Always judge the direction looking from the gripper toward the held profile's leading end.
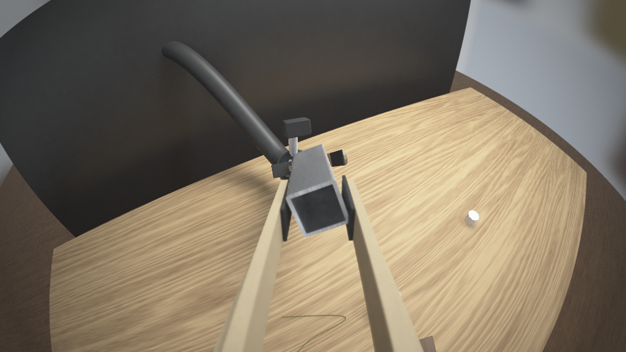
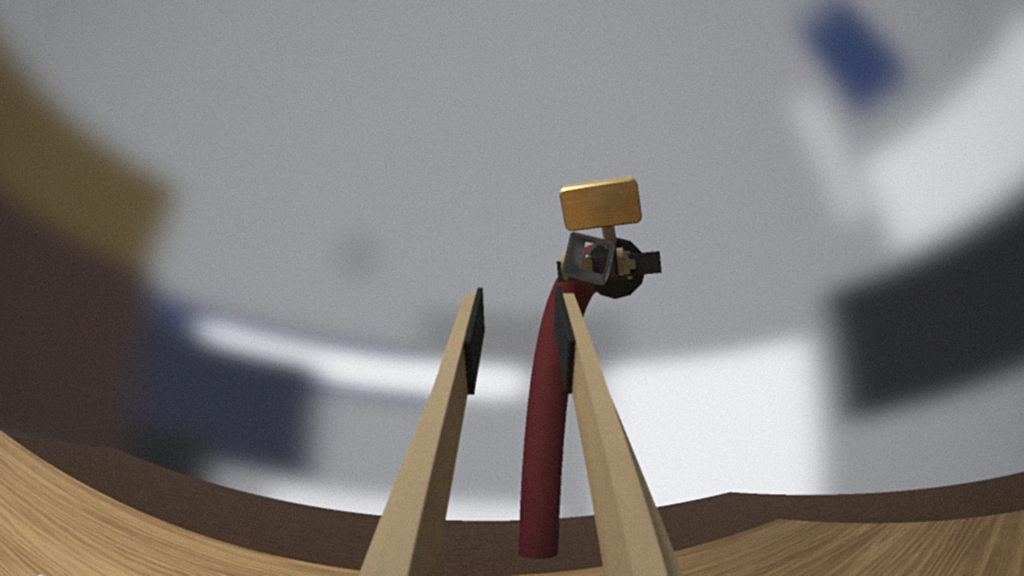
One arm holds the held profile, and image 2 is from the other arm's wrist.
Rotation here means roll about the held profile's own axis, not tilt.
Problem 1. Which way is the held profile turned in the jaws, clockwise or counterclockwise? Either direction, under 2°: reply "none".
Counterclockwise
